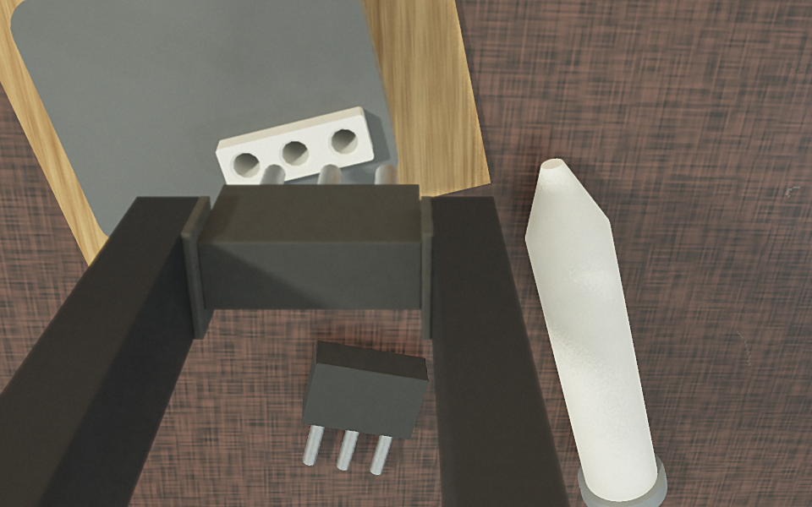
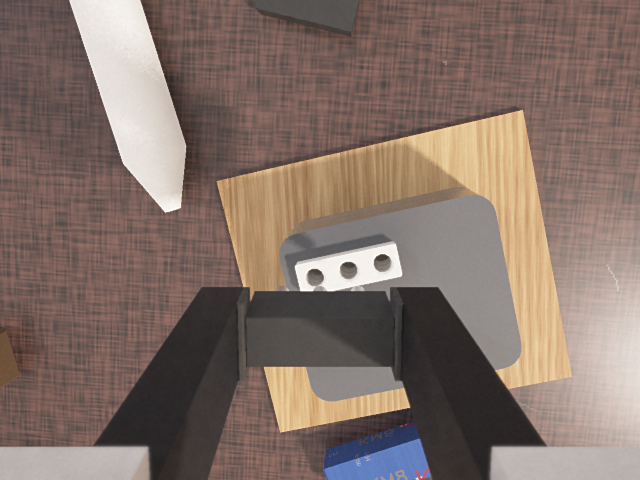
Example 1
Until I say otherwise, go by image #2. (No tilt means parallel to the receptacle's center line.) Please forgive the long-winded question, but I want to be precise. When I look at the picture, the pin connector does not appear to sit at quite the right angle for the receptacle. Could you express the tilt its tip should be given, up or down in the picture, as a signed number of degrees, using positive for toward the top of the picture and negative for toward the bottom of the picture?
-2°

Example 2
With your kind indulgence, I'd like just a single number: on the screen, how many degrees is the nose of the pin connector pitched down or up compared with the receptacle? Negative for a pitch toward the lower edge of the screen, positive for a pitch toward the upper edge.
+2°

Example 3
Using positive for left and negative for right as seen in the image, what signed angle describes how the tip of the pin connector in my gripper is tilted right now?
4°

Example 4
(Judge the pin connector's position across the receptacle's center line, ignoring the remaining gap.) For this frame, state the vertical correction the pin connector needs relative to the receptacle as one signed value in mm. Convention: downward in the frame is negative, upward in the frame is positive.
+3.3 mm

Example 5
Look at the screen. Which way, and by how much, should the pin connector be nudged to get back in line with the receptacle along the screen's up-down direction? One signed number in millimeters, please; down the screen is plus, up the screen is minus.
-3.3 mm

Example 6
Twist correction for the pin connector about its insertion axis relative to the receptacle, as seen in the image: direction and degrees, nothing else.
counterclockwise 13°

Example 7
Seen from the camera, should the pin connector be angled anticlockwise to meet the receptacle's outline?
Yes

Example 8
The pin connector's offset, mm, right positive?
-8.6 mm
